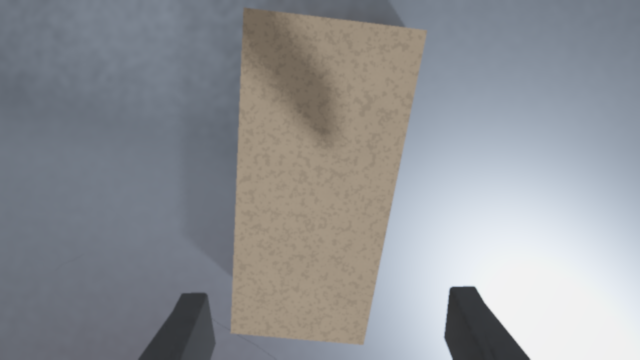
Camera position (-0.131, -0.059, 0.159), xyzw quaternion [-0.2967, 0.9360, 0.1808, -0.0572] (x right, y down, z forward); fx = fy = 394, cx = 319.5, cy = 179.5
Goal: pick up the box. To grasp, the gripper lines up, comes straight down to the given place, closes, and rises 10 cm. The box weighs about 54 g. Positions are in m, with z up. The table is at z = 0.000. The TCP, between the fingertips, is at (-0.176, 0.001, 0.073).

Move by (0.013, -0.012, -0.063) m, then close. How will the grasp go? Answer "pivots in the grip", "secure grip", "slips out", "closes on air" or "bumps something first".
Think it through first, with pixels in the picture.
Open fingertips: (237, 176) and (395, 171)
Their height above the table: 0.010 m
Way in: clear.
The fingers overlap it by 0.020 m from their tips.
Width at the pads: 0.058 m
Once gripped, the pads press on it about 10° from head-on.
Weight: about 54 g
Center of mass: (314, 188), 0.005 m horizontally from the middle of where it's gripped
The pads can hold that.
Answer: secure grip
